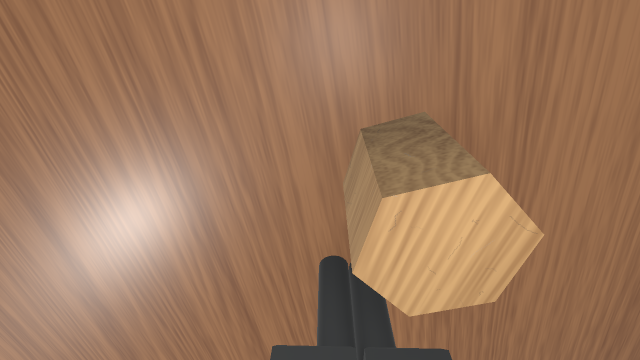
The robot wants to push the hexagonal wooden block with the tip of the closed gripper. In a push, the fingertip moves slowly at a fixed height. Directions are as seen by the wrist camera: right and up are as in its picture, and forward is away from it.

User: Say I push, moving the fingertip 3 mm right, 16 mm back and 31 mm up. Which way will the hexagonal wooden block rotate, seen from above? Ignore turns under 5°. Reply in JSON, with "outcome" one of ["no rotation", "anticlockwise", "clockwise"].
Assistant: {"outcome": "clockwise"}
